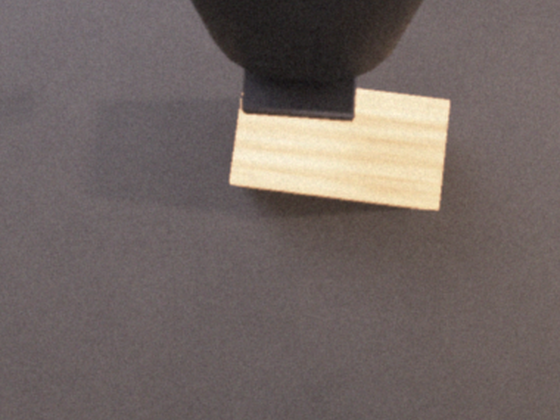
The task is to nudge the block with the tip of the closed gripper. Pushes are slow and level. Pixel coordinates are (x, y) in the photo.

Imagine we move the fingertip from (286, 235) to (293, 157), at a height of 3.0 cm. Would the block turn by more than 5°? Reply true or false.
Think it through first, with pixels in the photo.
In the photo, it goes mostly up.
The center of mass is at (336, 147).
The push's line passes left of the center of mass.
Pushing up, left of the center of mass, turns it clockwise.
Answer: true
